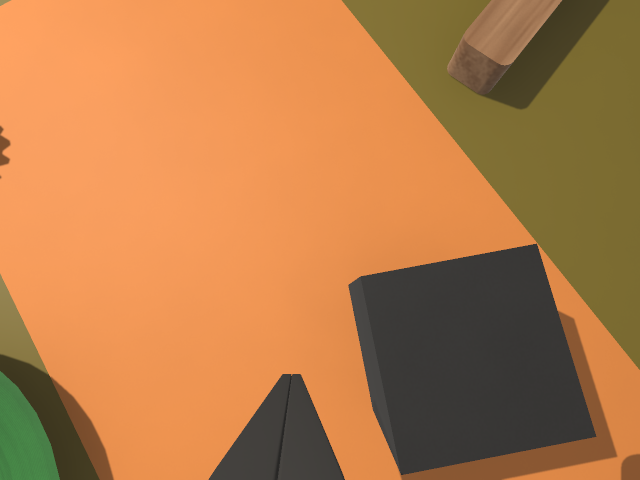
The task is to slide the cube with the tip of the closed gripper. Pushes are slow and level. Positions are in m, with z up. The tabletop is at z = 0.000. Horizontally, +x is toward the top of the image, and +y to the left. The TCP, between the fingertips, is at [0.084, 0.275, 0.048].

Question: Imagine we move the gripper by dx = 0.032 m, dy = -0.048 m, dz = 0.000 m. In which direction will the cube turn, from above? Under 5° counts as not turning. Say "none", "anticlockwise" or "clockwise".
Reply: clockwise

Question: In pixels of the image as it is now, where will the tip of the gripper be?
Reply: [443, 276]

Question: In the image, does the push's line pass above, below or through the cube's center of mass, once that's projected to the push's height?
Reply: Above it

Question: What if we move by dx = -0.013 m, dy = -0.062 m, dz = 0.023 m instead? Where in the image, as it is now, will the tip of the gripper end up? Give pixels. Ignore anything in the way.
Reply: [556, 469]

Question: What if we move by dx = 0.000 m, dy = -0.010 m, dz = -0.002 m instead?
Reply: [326, 380]
